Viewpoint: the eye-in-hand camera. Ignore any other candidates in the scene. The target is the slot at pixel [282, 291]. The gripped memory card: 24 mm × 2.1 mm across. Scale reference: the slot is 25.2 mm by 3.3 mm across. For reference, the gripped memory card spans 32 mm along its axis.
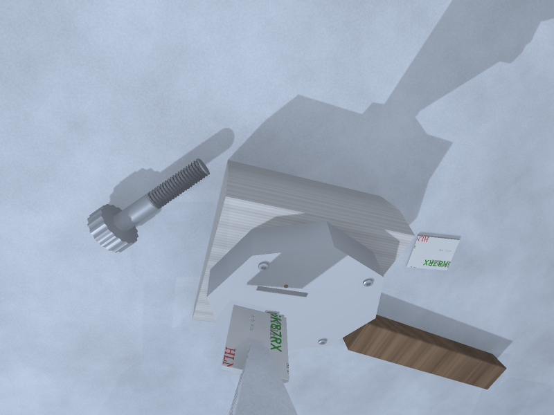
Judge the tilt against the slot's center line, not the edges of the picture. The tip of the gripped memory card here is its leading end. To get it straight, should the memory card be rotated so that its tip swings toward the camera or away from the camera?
Toward the camera
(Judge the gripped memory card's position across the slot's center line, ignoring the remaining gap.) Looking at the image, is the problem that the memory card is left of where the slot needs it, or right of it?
It's left of it.
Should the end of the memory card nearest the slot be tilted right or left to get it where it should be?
left
